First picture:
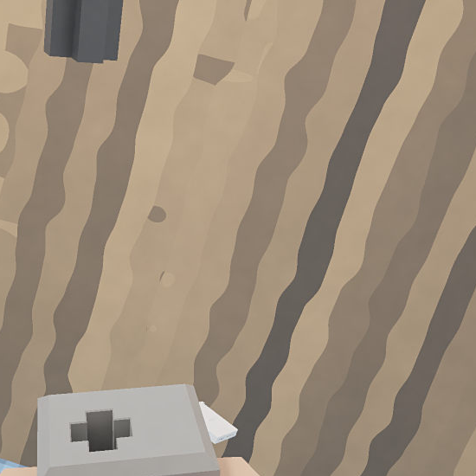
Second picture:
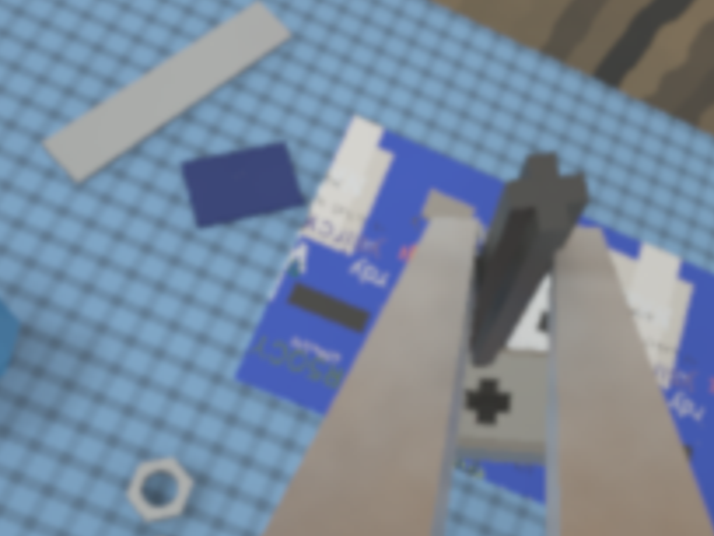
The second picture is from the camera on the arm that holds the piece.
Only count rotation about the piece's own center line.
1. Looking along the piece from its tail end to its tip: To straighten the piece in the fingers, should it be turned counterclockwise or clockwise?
clockwise

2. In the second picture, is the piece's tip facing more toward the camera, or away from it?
away

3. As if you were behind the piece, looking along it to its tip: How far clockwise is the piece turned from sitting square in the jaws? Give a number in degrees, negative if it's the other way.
-13.0
